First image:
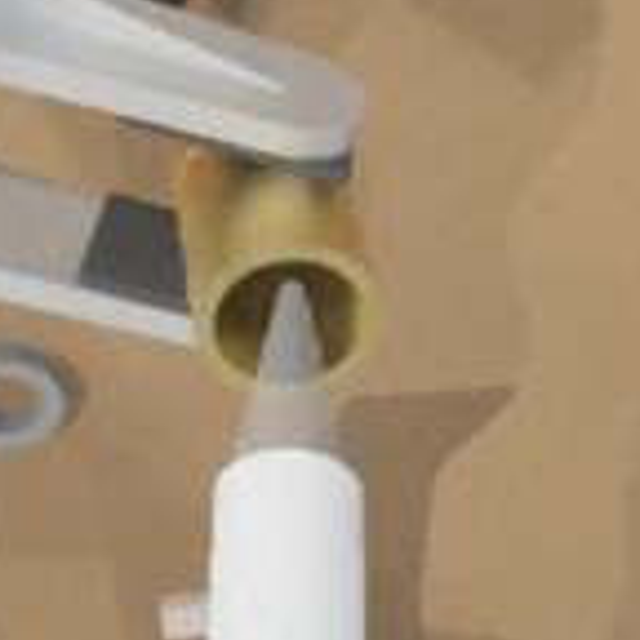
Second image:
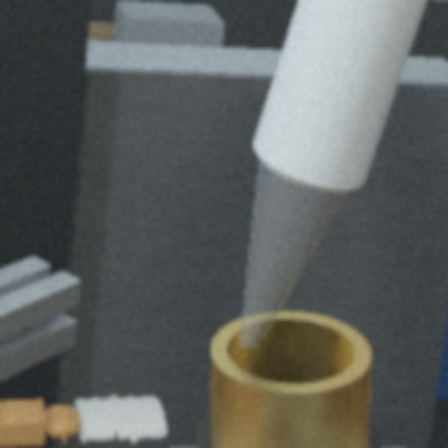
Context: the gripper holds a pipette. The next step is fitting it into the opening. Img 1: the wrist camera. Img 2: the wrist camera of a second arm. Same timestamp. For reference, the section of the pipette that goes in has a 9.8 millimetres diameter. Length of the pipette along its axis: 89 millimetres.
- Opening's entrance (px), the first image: (288, 322)
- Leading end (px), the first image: (292, 288)
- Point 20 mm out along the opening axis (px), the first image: (318, 469)
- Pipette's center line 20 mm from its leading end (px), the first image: (289, 479)
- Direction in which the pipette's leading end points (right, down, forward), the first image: [0.05, -0.73, 0.68]
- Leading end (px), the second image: (248, 343)
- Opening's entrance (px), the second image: (290, 349)
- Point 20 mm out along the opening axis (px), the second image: (292, 168)
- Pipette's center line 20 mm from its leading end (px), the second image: (305, 172)
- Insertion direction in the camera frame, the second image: [0.00, 0.99, 0.14]
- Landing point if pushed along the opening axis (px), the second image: (248, 354)
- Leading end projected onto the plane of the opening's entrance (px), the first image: (290, 280)

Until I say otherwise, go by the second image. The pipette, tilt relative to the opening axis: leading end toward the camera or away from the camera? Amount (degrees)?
3° away

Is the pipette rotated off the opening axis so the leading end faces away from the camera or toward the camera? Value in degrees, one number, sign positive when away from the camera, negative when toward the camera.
3

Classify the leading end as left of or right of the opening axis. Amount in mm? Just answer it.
4.4 mm left

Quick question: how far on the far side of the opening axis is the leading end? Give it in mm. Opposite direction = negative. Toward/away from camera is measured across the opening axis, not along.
-1.3

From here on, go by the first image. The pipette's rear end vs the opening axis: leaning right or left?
Left
